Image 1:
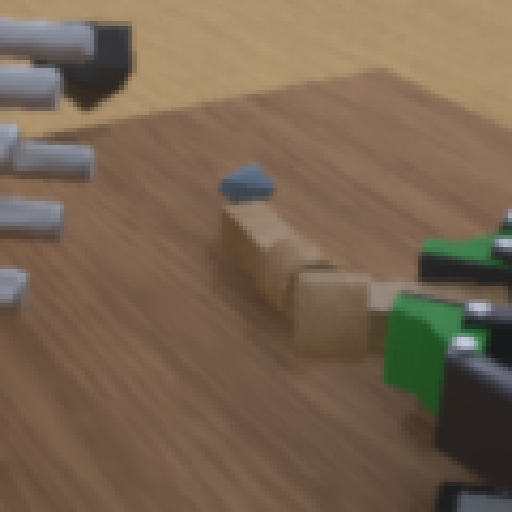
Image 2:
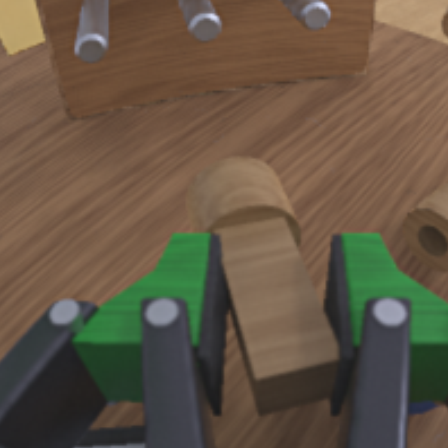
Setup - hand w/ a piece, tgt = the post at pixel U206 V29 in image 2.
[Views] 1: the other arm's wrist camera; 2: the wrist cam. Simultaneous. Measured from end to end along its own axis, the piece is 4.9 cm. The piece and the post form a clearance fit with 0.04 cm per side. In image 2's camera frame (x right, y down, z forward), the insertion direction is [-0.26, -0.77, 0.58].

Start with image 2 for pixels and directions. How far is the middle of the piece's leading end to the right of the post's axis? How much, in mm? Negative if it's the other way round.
-7.9
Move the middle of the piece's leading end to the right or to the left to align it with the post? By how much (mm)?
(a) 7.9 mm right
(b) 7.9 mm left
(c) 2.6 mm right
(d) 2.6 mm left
a
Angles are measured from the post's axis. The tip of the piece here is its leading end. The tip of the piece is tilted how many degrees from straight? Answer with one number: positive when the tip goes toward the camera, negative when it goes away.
-2°
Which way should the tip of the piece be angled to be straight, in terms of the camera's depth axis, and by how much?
Toward the camera, 2°
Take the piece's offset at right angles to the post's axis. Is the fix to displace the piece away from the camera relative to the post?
No
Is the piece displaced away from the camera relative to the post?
Yes
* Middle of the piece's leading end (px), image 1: [296, 314]
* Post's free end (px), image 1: [61, 223]
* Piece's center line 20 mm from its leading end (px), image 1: [384, 318]
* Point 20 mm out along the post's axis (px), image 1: [146, 230]
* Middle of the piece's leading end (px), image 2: [233, 195]
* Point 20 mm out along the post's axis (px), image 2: [218, 56]
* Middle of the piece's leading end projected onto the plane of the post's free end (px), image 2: [196, 80]
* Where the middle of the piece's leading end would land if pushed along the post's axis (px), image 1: [59, 293]
